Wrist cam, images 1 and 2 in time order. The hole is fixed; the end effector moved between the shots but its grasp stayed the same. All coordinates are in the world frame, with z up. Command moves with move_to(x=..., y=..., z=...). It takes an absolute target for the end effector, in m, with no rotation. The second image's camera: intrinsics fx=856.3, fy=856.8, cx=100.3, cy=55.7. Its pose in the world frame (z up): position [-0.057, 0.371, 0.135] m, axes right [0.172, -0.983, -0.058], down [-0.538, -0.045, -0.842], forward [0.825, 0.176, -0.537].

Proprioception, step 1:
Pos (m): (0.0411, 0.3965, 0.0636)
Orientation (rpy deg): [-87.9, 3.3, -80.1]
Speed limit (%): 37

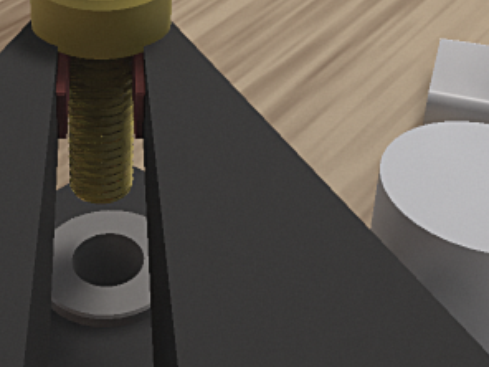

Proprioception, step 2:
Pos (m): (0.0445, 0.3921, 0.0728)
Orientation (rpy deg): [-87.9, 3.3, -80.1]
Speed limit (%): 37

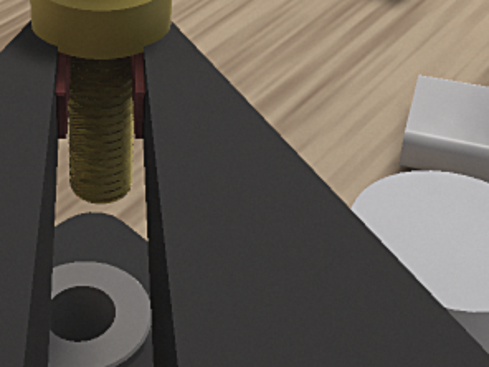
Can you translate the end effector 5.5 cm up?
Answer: move_to(x=0.0445, y=0.3921, z=0.1278)
